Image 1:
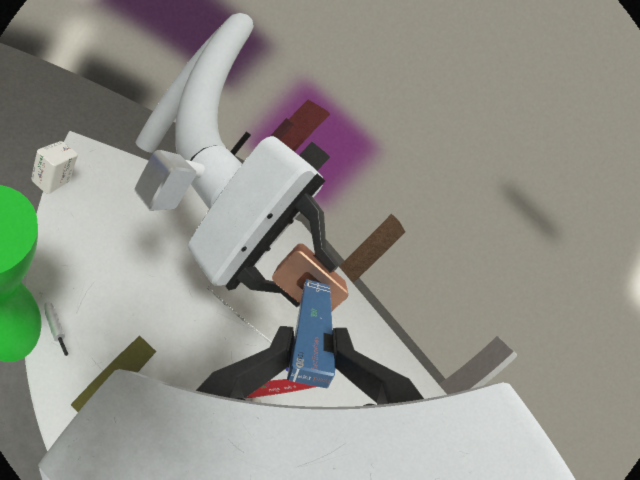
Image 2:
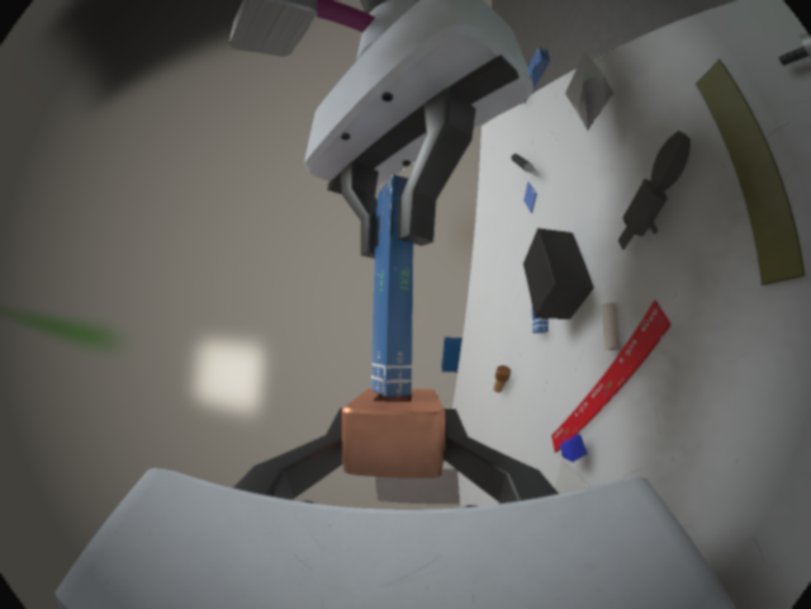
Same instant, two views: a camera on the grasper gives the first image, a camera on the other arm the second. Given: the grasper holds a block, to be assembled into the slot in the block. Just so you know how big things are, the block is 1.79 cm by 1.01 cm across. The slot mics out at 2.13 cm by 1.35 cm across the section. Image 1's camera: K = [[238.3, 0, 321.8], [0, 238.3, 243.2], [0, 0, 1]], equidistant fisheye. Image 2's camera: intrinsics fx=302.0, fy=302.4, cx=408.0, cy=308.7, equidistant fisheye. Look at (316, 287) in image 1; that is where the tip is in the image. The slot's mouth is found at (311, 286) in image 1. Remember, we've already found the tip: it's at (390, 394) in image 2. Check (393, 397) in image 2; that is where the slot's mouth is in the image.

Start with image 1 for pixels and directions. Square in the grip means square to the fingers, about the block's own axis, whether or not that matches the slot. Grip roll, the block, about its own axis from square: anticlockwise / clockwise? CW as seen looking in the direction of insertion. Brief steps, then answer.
Across its tip, its midline runs from (305, 284) to (327, 290)
Square in the fingers, that would run from (304, 287) to (327, 288)
So it's rolled about 16° clockwise
Answer: Clockwise
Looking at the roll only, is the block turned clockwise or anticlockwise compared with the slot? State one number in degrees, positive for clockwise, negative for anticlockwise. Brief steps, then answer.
Across its tip, its midline runs from (305, 284) to (327, 290)
Matched to the slot, that would run from (307, 280) to (324, 294)
So it's rolled about 26° anticlockwise
Answer: -26
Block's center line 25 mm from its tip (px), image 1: (315, 304)
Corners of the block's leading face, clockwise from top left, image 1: (306, 279), (328, 285), (325, 295), (303, 289)
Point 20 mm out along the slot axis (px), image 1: (310, 299)
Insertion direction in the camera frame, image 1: [0.01, -0.26, 0.97]
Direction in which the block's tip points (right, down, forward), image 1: [0.00, -0.26, 0.97]
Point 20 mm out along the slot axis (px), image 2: (394, 343)
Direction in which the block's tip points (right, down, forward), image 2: [-0.01, 0.99, -0.13]
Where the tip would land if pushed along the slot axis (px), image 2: (390, 395)
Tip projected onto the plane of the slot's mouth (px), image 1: (316, 287)
